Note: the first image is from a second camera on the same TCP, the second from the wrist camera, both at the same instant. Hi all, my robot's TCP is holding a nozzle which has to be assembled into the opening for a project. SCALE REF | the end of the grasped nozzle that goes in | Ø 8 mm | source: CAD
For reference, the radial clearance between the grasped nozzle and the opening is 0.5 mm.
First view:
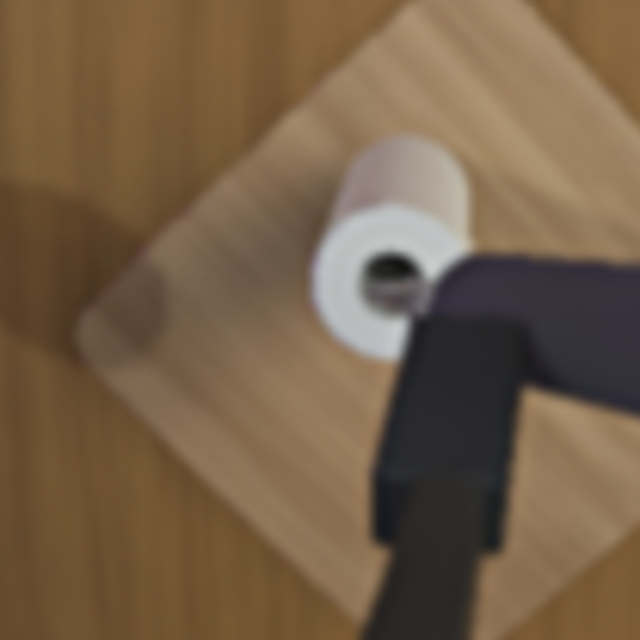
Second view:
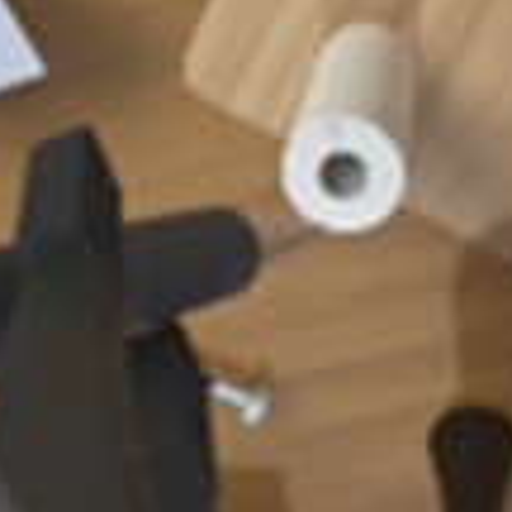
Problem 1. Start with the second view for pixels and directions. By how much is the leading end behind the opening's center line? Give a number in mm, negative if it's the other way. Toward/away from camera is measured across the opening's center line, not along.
+3
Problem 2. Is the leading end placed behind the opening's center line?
Yes
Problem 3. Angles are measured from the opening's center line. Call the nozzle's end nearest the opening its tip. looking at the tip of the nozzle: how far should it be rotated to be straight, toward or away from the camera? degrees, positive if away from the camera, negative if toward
-14°
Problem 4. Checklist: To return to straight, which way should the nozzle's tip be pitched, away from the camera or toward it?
The tip should be pitched 14° toward the camera.
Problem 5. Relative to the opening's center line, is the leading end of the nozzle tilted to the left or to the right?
Right
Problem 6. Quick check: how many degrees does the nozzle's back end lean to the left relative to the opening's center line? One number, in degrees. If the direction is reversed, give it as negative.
+22
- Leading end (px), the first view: x=370, y=293
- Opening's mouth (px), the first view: x=391, y=285
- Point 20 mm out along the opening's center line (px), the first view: x=384, y=332
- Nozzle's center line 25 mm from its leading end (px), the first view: x=453, y=308
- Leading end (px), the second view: x=323, y=226
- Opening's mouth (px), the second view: x=343, y=175
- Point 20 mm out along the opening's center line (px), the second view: x=330, y=230
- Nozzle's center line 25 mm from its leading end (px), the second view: x=246, y=245
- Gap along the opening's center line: 13 mm
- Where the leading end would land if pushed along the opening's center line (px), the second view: x=332, y=190
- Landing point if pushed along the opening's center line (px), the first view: x=376, y=264
